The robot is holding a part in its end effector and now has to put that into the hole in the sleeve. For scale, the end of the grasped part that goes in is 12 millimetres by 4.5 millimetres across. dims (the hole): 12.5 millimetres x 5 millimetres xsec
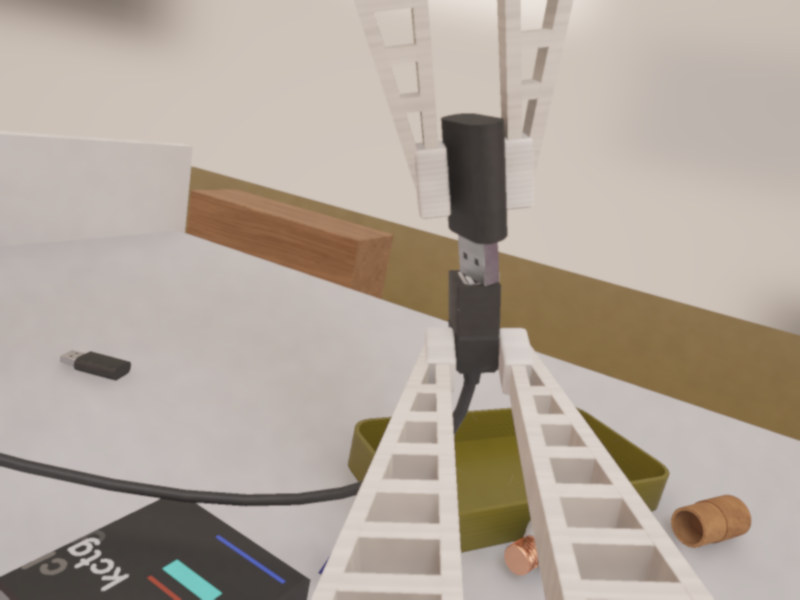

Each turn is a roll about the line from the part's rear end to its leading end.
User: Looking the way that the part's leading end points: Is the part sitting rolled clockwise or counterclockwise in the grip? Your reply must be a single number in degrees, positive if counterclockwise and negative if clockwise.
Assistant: 25
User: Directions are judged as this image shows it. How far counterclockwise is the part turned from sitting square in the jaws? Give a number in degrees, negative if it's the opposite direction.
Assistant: 25
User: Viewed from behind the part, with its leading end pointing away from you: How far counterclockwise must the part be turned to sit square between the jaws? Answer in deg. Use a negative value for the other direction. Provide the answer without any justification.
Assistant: -25
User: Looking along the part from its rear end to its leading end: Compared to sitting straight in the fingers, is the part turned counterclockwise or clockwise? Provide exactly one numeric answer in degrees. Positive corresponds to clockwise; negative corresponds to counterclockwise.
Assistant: -25
